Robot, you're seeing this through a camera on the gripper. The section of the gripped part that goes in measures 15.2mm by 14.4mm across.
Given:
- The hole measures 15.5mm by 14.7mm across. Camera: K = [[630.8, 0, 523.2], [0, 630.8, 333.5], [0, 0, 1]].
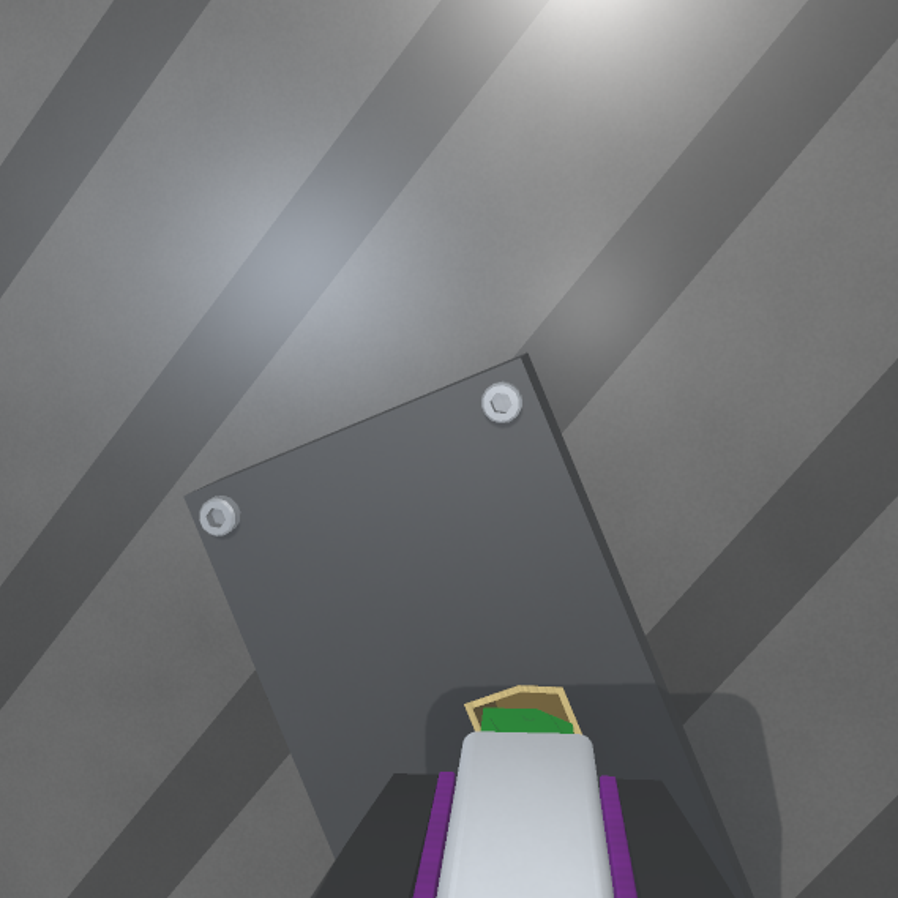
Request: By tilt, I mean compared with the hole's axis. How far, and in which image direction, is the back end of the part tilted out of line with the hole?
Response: 5° to the right
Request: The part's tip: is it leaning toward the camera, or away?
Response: away
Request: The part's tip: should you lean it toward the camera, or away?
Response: toward
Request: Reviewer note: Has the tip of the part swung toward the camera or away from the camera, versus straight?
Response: The tip has swung 3° away from the camera.
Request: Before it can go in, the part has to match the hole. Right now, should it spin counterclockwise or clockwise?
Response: counterclockwise
